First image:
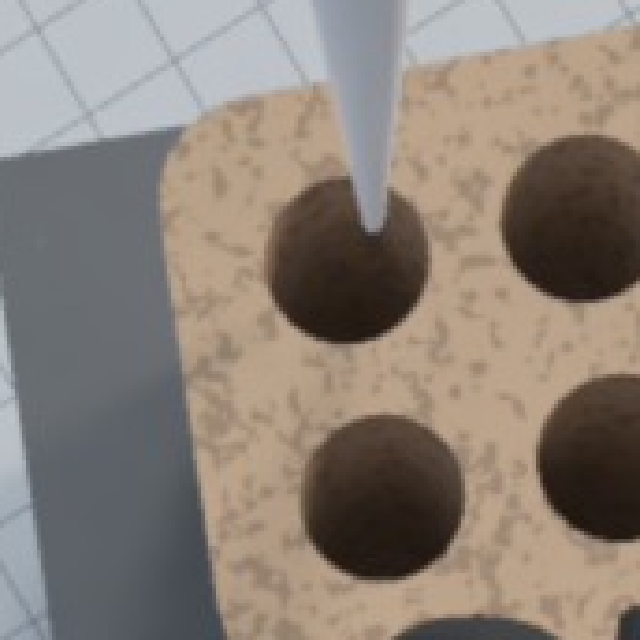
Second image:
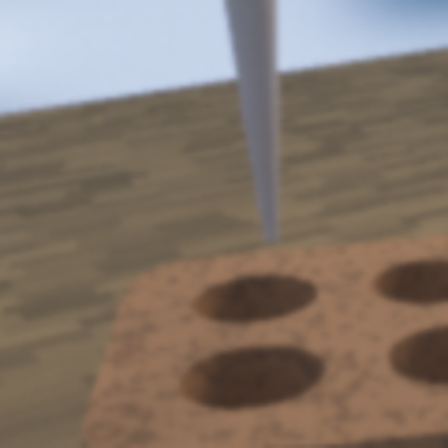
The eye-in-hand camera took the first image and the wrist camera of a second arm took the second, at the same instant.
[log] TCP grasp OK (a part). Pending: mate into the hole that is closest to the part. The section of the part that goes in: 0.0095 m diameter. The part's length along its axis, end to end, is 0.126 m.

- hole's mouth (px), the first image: [346, 260]
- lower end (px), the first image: [373, 222]
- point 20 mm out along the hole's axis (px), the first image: [337, 163]
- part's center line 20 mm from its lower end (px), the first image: [367, 116]
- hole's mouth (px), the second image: [255, 297]
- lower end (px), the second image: [271, 238]
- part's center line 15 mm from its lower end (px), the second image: [261, 126]
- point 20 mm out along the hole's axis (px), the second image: [241, 150]
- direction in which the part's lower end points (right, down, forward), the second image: [0.04, 0.96, 0.26]
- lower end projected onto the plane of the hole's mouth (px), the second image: [276, 296]
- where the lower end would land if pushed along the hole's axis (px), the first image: [375, 258]
